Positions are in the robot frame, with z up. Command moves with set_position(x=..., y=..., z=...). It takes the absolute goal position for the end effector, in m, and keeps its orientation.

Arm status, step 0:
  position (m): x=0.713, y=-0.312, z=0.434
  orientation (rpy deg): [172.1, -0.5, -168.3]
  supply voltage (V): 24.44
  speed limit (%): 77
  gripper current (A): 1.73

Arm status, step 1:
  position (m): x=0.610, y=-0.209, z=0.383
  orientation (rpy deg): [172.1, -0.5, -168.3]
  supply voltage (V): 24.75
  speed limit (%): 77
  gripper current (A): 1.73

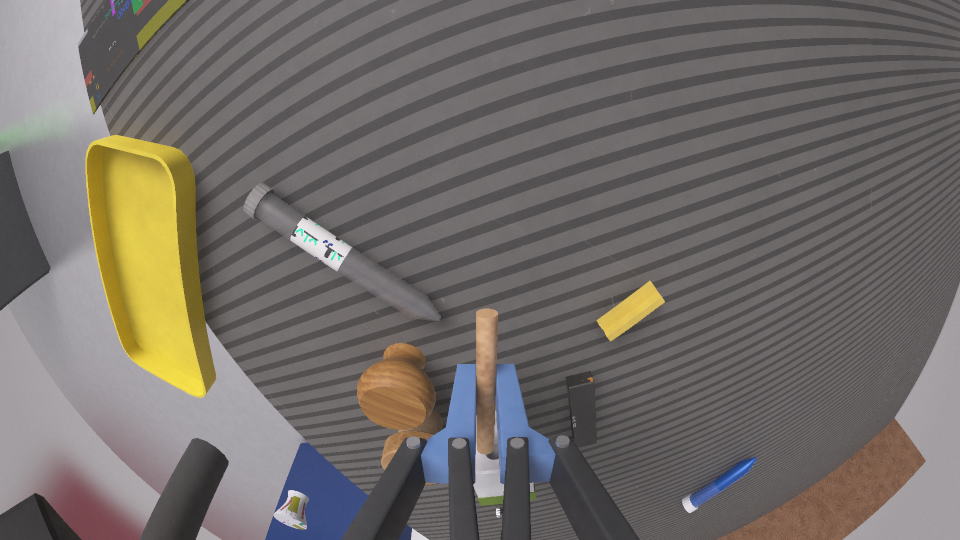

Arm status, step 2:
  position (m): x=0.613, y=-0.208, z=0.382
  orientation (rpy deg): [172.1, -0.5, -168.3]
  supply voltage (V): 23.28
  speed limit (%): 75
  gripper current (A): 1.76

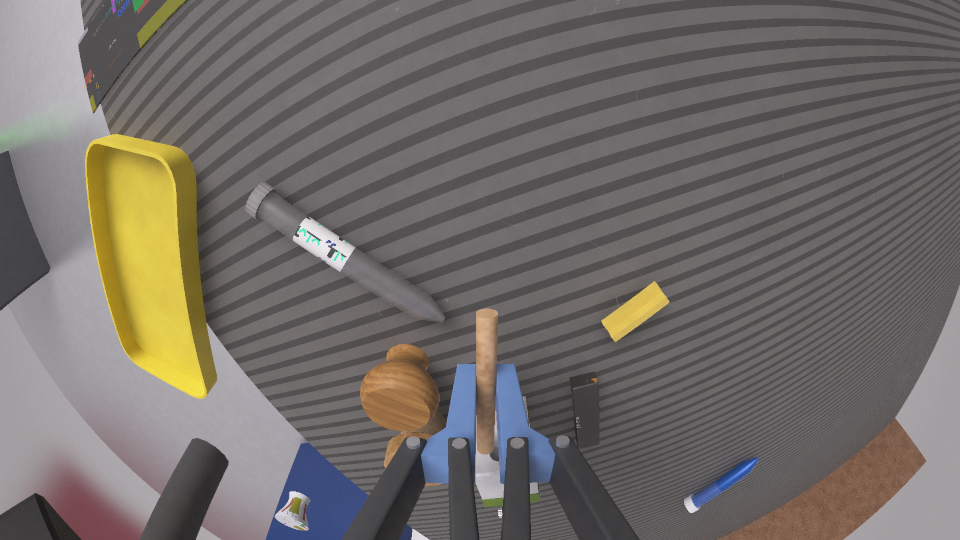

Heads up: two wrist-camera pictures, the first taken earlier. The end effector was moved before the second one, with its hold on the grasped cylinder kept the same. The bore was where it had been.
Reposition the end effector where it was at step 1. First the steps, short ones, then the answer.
Now at x=0.613, y=-0.208, z=0.382
Move by x=-0.003, y=-0.001, z=0.001
x: 0.613 - 0.003 = 0.610
y: -0.208 - 0.001 = -0.209
z: 0.382 + 0.001 = 0.383
=> set_position(x=0.610, y=-0.209, z=0.383)
